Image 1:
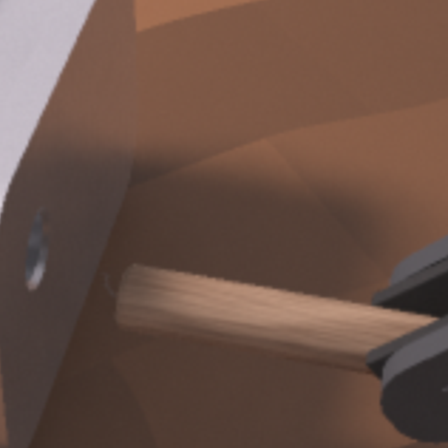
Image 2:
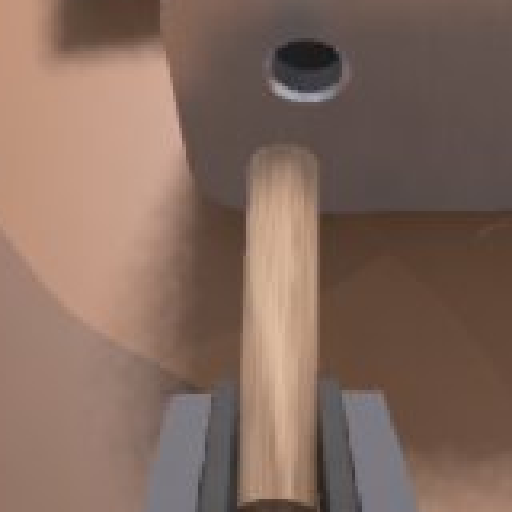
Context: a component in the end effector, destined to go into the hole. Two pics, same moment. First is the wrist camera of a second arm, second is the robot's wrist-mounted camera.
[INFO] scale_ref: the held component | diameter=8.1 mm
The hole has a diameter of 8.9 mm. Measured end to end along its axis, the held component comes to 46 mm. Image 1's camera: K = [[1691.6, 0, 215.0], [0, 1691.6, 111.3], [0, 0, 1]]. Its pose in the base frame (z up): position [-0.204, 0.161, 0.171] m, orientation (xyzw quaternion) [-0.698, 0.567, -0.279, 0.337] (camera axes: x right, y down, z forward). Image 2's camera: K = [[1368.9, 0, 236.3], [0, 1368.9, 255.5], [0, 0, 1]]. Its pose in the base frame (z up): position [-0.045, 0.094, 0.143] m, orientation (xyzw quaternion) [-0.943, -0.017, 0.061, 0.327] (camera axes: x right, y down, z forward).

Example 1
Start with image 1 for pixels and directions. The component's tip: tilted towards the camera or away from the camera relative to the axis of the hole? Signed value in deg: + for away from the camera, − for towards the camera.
-3.9

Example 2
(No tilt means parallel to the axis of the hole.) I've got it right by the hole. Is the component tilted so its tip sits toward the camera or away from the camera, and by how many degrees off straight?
Tip toward the camera, 3.9°

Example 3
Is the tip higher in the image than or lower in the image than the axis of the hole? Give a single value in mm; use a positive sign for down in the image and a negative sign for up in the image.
4.2

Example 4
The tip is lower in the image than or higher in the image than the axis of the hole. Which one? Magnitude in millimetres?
4.2 mm lower
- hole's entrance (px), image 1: (38, 248)
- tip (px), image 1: (121, 295)
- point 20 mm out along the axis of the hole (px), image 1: (196, 271)
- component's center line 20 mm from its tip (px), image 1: (281, 324)
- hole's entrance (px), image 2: (306, 71)
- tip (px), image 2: (283, 160)
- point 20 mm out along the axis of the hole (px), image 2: (299, 198)
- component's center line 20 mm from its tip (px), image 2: (280, 303)
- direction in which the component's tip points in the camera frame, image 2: [0.04, -0.82, 0.56]
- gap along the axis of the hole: 11.1 mm
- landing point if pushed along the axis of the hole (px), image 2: (288, 92)
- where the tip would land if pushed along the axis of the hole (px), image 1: (34, 282)
